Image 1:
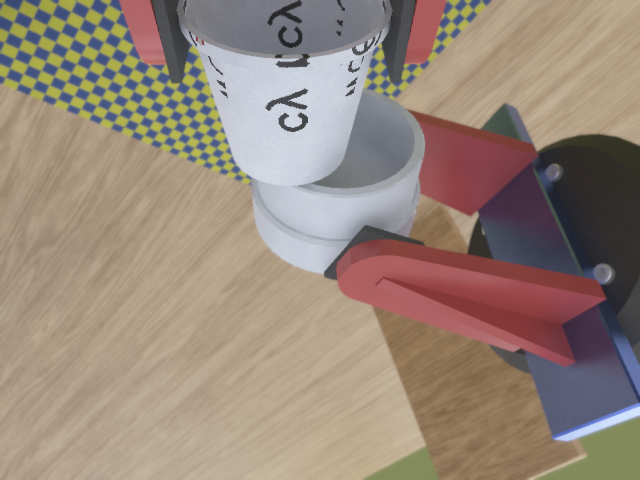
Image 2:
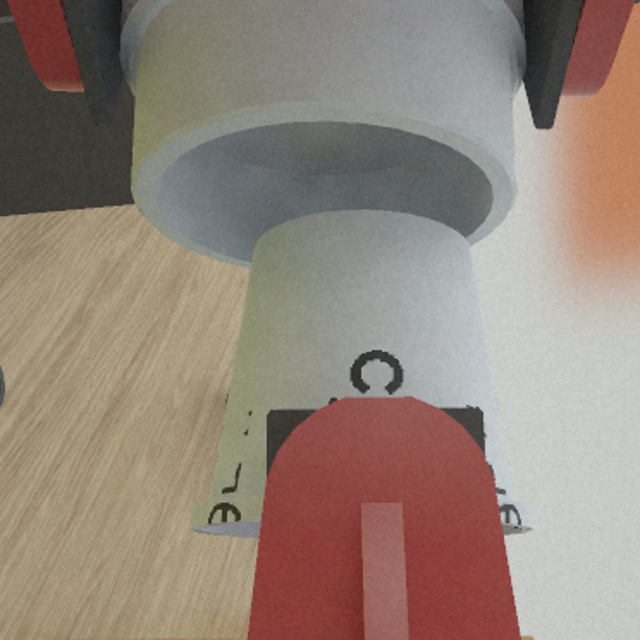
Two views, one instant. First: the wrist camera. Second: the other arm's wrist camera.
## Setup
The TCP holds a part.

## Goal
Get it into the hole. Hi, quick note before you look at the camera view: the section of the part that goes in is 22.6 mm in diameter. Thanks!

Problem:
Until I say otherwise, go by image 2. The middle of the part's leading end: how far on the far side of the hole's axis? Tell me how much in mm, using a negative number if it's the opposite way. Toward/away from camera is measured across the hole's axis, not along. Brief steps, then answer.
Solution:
Image 2: leading end at [362, 256], hole at [326, 210]
Image 1: leading end at [288, 145], hole at [339, 134]
Let g be the gap along the axis, d the offset away from image 2's camera, and s the offset to the right in image 2
s ≈ 3.5 mm
In image 2 it looks 4.7 mm out along the axis: 0.91 g + 0.42 d - 0.01 s = 4.7
In image 1 it looks -9.8 mm across the axis (right is positive): -0.99 d + 0.15 s = -9.8
Solving: g = 0.4 mm, d = 10.4 mm
Answer: 10.4
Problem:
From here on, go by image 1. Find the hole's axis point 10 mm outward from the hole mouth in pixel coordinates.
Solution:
[343, 92]
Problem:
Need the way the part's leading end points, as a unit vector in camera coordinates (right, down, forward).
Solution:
[-0.03, 0.63, 0.77]
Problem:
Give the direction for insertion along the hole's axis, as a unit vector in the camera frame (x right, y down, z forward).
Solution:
[-0.03, 0.62, 0.79]
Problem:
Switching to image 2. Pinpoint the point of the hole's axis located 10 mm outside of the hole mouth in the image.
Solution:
[327, 312]
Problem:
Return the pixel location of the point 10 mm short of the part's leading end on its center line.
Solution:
[362, 348]
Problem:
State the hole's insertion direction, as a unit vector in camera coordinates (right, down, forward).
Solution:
[-0.02, -0.98, 0.21]
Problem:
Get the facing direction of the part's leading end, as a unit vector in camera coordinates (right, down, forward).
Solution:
[0.00, -0.98, 0.21]
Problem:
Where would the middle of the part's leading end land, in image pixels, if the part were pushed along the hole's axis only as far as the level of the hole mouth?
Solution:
[362, 253]
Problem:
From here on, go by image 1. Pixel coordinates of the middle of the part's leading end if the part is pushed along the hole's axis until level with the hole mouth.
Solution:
[288, 147]
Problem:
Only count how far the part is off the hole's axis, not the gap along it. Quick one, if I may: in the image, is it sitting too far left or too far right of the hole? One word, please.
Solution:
left
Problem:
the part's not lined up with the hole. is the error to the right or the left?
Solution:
to the left
